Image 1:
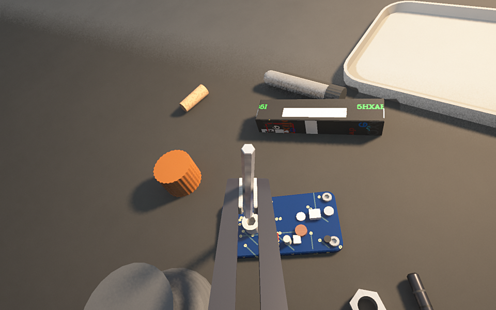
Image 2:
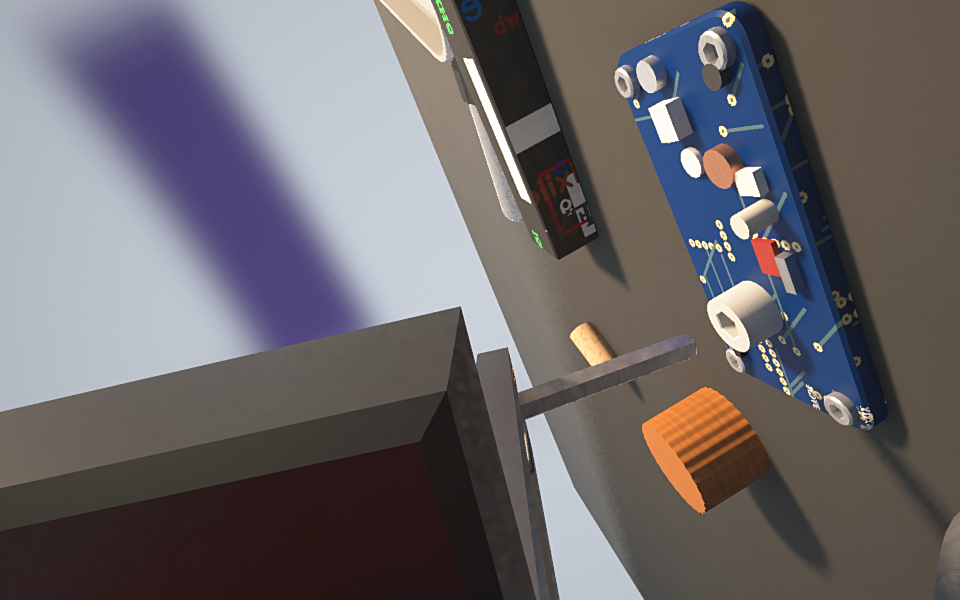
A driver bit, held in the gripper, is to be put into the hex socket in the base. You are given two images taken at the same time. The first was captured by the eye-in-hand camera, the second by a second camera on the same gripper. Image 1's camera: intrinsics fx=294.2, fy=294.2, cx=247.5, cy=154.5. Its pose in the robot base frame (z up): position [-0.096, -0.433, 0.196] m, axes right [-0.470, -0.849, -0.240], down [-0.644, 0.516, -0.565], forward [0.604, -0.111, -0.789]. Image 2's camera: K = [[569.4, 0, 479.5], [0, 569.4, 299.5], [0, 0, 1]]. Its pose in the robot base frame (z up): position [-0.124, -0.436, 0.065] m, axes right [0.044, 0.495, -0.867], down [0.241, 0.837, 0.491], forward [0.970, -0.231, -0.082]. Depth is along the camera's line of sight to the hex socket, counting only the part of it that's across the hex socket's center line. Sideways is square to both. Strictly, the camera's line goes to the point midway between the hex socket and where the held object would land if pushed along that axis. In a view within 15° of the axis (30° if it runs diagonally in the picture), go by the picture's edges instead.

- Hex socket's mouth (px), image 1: (250, 221)
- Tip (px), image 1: (248, 214)
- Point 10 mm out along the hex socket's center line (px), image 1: (247, 215)
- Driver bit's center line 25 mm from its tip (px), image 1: (248, 200)
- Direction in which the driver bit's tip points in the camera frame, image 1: [0.00, 0.51, 0.86]
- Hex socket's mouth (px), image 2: (727, 325)
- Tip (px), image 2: (689, 345)
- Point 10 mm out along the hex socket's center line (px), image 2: (687, 349)
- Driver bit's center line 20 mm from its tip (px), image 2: (604, 376)
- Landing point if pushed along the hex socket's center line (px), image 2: (725, 324)
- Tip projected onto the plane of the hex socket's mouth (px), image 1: (251, 220)
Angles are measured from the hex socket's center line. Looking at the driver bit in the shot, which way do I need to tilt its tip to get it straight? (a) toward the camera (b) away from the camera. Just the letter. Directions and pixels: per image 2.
a
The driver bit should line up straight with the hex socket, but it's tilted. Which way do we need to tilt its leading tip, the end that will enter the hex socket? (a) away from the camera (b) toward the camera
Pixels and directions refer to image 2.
b
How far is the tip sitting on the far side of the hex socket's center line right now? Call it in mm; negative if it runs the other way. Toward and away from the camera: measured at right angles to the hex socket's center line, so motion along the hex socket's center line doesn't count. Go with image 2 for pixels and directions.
+0.4
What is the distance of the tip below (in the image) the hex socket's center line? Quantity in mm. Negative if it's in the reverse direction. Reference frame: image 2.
-0.6
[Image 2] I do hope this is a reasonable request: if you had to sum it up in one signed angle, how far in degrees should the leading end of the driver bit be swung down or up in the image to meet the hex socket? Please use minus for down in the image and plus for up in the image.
+9.3°
